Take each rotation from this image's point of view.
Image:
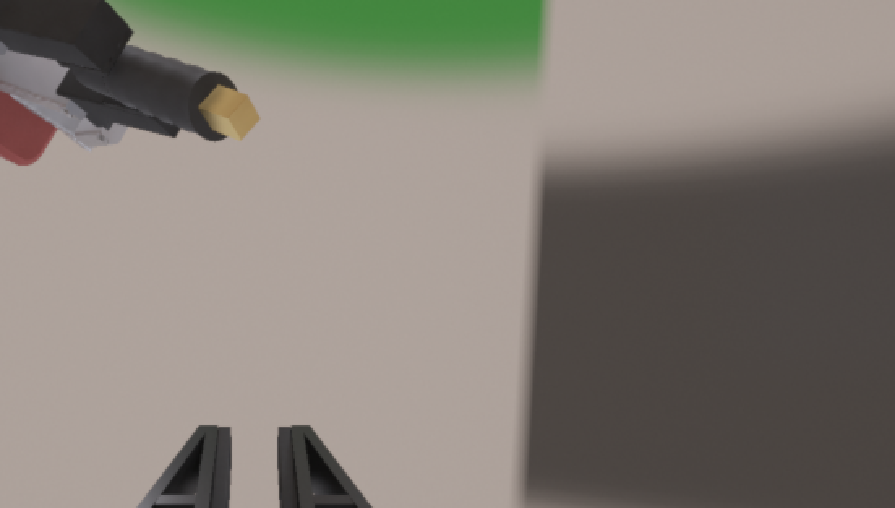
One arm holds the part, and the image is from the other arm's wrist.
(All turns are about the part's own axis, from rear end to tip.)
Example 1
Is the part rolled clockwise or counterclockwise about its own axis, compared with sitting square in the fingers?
clockwise

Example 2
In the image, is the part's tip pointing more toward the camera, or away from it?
toward

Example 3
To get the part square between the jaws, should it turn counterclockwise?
yes
